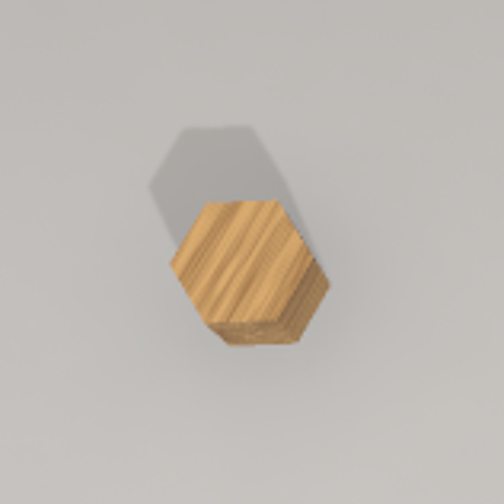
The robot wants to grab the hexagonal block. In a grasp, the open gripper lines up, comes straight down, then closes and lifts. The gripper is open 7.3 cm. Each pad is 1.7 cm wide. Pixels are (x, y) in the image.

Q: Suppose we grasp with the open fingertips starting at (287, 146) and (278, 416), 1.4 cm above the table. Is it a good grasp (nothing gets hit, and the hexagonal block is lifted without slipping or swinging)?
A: Yes.
